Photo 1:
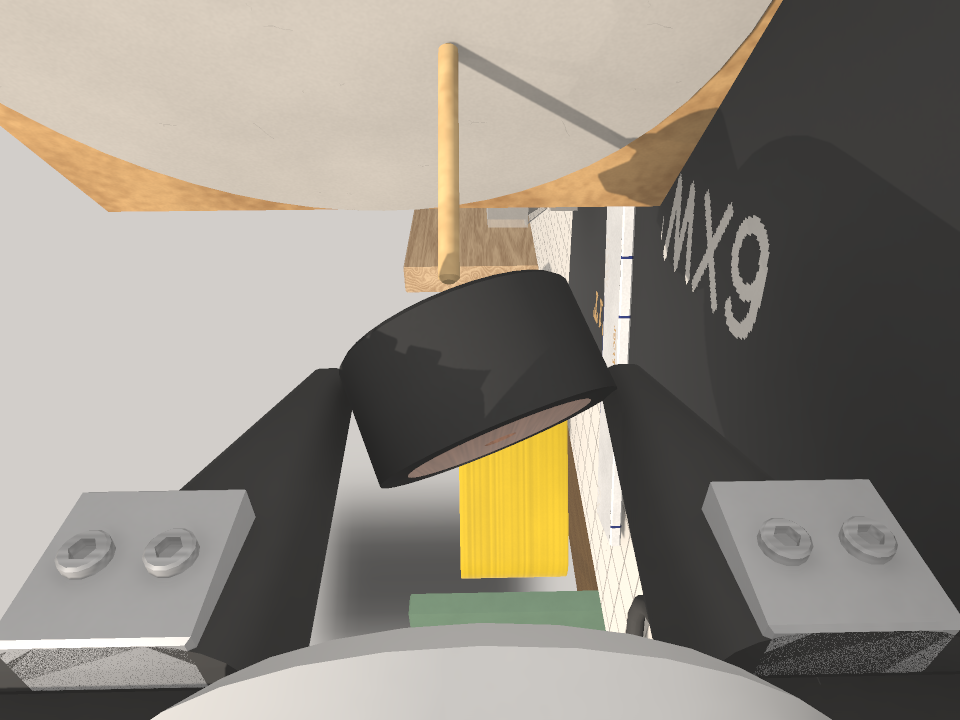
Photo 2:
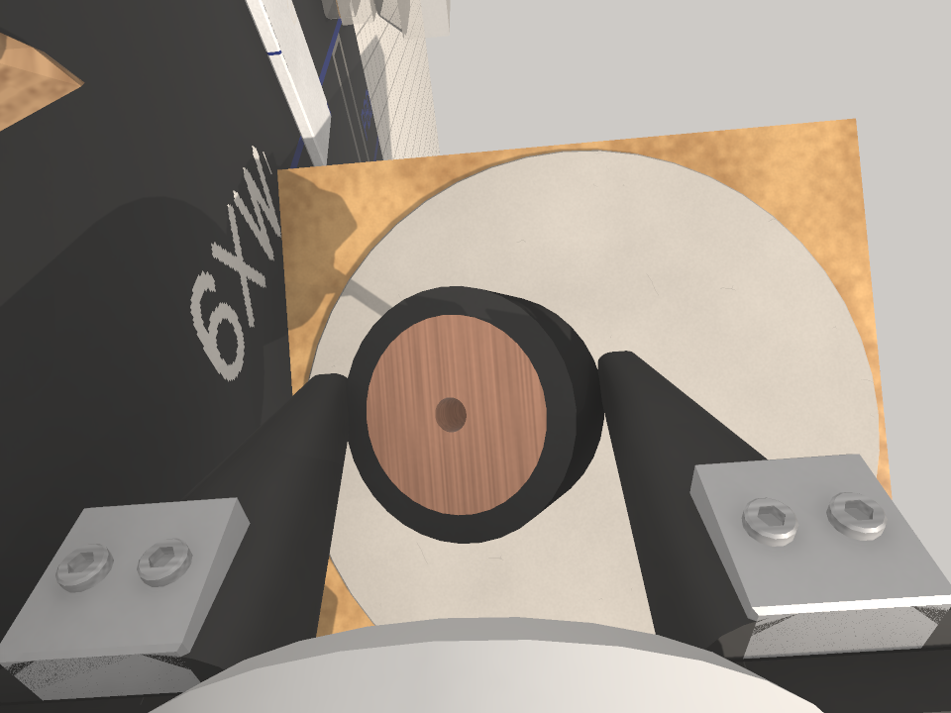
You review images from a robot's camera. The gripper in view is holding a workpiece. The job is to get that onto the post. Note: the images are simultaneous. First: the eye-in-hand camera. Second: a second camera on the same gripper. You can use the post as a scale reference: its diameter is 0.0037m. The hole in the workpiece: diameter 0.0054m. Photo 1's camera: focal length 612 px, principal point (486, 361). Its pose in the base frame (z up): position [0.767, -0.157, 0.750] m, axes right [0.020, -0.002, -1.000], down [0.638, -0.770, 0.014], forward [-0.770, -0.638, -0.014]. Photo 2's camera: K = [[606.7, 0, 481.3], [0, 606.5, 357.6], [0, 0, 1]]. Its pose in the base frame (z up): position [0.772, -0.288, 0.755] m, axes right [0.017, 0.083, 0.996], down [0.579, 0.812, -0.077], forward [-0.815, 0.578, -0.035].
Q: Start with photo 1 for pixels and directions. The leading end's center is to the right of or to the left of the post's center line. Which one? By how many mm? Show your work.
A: Leading end at (454, 330), post at (448, 282)
Gap along the axis ≈ 8.7 mm
Pushed straight on, it lands at (454, 279)
Its miss has a component of 5.7 px to the right
Scale that way ≈ 5.99 px/mm
Offset = 5.7 / 5.99 = 1.0 mm
Answer: right, 1.0 mm
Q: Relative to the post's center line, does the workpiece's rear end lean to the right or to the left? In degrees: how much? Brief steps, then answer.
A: Leading end at (454, 330)
10 mm back along its center line: (478, 385)
If it were straight, that would be at (455, 390)
The difference has a component of 22.9 px to the right
At about 6.27 px/mm, that's 22.9 / 6.27 = 3.7 mm
Its rear end leans asin(3.7 / 10) = 22° that way, so its leading end points to the left
Answer: right, 22 deg
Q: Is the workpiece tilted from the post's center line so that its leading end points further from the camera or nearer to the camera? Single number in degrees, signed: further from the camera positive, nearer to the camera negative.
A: 2
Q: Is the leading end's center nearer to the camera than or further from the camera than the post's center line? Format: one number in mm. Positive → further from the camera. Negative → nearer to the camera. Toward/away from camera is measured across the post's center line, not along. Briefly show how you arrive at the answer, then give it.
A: Leading end at (454, 330), post at (448, 282)
Gap along the axis ≈ 8.7 mm
Pushed straight on, it lands at (454, 279)
Its miss has a component of 2.2 px nearer to the camera
Scale that way ≈ 2.16 px/mm
Offset = 2.2 / 2.16 = 1.0 mm
Answer: -1.0
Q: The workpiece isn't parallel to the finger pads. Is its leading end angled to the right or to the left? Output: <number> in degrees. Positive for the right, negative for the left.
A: -21
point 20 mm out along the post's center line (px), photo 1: (449, 399)
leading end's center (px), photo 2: (497, 404)
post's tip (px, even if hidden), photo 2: (502, 396)
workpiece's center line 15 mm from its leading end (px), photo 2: (462, 412)
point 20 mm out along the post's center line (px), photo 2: (502, 401)
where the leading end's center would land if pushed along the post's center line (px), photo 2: (498, 402)
